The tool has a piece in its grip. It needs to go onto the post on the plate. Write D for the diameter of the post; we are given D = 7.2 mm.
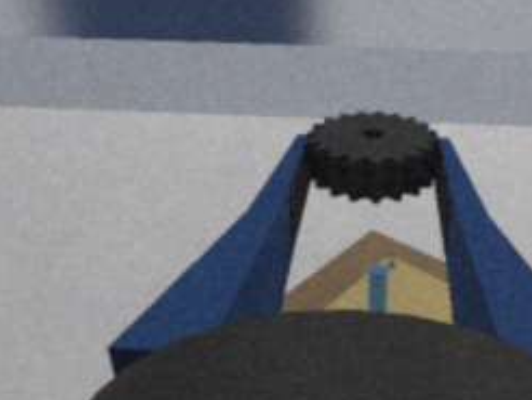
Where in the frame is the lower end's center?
(372, 170)

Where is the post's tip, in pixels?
(378, 269)

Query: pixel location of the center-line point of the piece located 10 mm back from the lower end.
(372, 142)

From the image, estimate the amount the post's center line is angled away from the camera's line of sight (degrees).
53 degrees

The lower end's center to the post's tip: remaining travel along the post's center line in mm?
38.1 mm

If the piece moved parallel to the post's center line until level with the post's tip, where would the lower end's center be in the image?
(370, 269)

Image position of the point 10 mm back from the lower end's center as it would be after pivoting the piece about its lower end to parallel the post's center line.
(372, 142)

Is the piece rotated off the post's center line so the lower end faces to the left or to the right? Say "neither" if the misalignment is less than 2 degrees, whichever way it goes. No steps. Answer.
neither

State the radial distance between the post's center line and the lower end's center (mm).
2.9 mm
